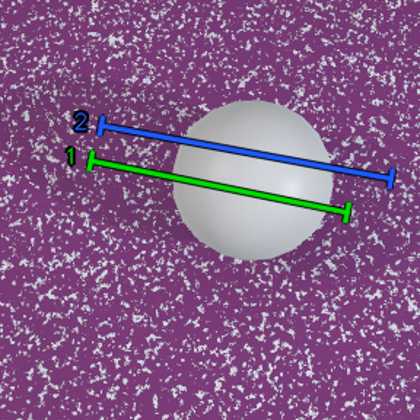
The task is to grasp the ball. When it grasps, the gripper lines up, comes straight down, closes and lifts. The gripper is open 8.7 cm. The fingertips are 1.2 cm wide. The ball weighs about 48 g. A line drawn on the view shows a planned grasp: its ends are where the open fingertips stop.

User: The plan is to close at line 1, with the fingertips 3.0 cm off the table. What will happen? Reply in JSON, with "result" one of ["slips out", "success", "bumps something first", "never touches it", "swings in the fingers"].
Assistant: {"result": "success"}
